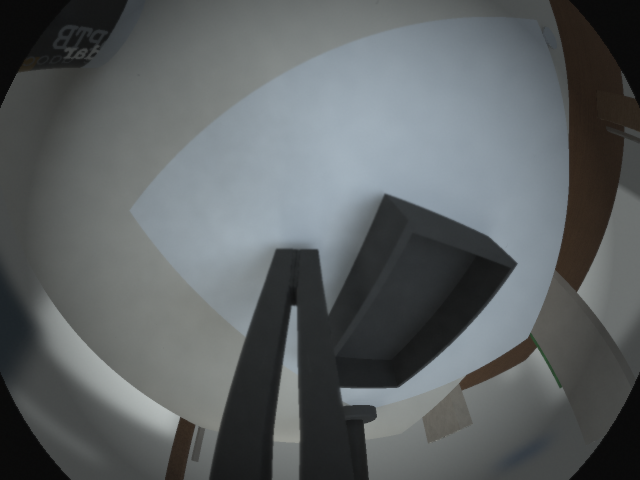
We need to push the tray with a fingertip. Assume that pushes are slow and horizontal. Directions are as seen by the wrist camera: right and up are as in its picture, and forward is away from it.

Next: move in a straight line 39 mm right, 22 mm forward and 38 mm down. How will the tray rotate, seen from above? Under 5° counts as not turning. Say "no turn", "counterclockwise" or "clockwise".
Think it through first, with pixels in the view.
The push goes from (297, 260) to (361, 312).
In the view, it goes mostly right.
The center of mass is at (396, 318). Projected to the push's height, it's at (394, 313).
The push's line passes below the center of mass.
Pushing right, below the center of mass, turns it counterclockwise.
Answer: counterclockwise

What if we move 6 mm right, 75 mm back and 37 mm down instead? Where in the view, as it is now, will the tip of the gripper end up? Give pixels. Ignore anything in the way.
(297, 430)
